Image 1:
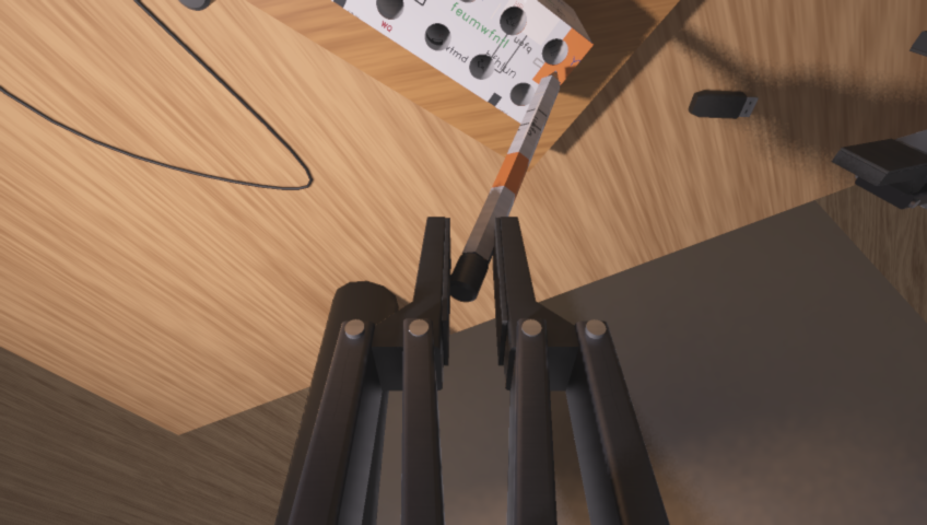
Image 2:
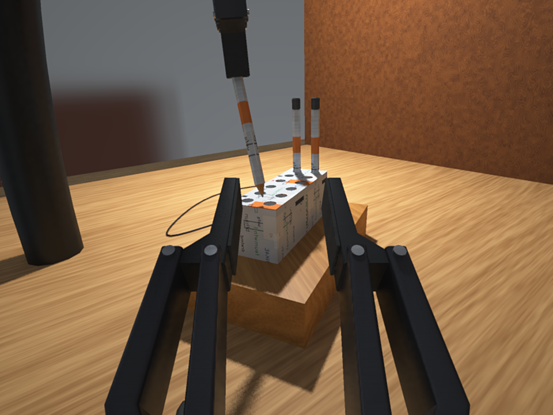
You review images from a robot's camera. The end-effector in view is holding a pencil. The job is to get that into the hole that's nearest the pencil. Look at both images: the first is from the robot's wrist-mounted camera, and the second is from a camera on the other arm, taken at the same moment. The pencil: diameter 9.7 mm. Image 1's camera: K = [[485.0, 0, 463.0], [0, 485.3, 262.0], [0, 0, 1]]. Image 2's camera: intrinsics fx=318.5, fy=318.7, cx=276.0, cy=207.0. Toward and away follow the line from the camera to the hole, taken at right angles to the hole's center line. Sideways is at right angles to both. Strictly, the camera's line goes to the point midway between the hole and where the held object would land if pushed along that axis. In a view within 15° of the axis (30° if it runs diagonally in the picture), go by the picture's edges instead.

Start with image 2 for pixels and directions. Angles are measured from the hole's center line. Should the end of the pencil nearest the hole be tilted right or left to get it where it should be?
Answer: left
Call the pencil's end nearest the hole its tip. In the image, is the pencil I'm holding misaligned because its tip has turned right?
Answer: Yes
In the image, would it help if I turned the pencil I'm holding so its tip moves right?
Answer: No
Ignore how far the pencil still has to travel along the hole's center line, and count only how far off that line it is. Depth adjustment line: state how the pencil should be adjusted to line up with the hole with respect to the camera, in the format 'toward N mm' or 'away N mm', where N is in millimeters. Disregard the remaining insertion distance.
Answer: away 0.9 mm
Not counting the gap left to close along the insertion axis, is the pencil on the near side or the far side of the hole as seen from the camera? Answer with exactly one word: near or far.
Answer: near
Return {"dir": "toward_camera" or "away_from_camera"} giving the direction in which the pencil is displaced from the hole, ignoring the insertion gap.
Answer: {"dir": "toward_camera"}
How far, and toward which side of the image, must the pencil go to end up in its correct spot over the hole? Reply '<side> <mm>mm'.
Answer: right 6.2mm
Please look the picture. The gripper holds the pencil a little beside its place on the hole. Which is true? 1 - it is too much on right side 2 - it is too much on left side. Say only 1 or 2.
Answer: 2
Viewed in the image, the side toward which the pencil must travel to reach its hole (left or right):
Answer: Right
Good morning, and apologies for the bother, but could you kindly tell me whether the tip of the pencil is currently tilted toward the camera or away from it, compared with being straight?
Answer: Toward
